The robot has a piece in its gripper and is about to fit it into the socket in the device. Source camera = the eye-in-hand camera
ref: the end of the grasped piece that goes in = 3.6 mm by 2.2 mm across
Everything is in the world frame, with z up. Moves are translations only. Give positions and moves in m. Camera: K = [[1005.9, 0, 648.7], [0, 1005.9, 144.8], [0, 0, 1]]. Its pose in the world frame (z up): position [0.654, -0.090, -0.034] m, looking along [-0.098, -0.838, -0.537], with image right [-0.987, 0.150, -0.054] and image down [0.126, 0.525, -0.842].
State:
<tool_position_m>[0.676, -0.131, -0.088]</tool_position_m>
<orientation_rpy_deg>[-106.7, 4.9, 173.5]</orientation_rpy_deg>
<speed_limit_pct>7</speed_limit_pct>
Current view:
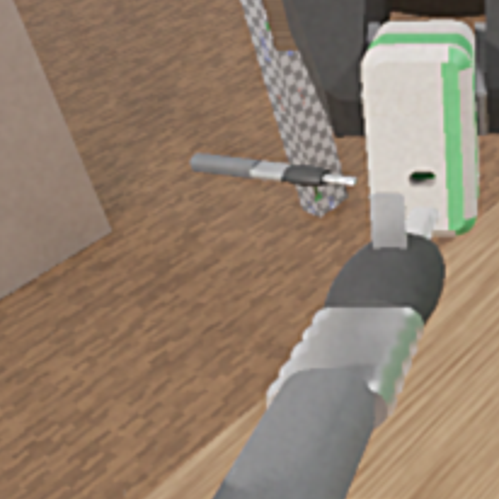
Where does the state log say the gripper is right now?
[0.676, -0.131, -0.088]

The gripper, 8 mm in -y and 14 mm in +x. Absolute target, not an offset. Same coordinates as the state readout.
[0.690, -0.139, -0.088]

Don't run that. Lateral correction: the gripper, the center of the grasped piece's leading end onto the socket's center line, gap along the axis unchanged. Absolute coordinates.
[0.677, -0.131, -0.087]
